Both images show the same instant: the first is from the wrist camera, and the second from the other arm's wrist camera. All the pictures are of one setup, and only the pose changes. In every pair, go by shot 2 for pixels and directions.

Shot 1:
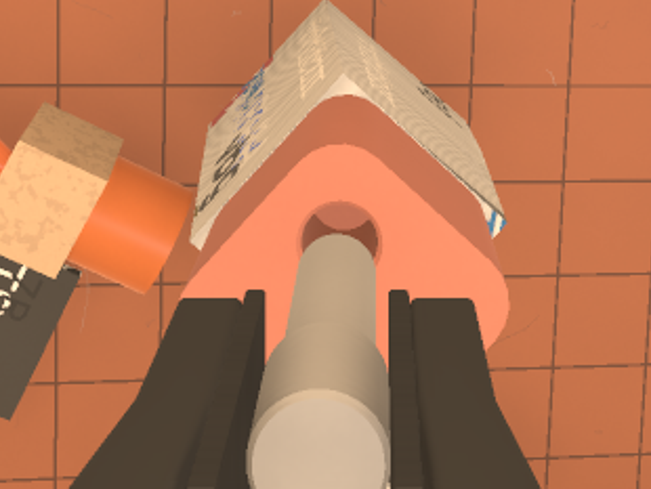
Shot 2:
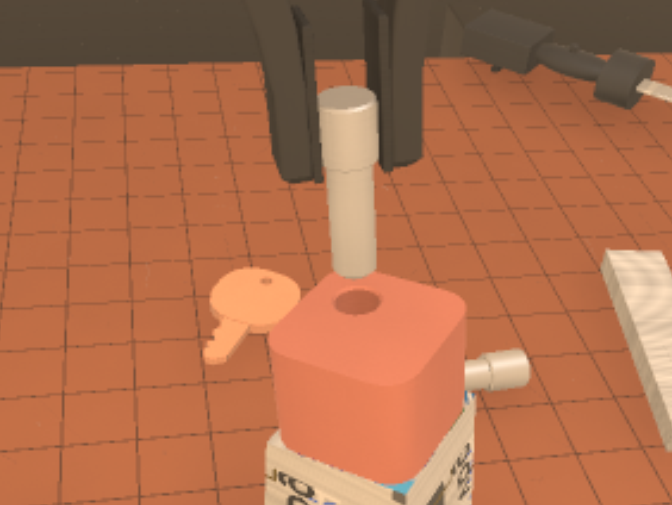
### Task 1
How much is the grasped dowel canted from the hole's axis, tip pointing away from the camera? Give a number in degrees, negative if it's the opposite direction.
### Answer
0
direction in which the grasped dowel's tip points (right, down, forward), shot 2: [0.06, 0.80, 0.59]

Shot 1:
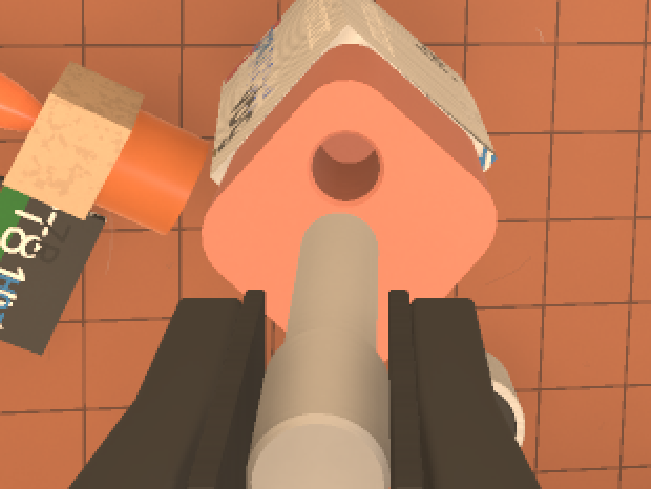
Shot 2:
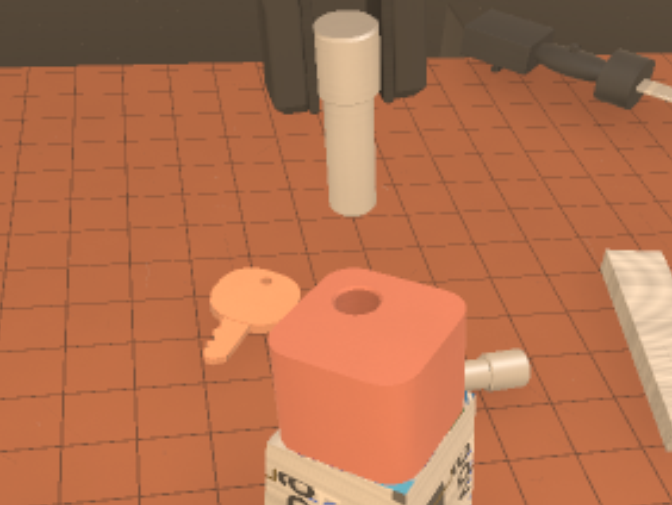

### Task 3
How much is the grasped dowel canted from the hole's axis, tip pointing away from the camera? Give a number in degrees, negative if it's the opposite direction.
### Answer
6
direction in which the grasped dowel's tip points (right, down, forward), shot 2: [0.05, 0.73, 0.68]
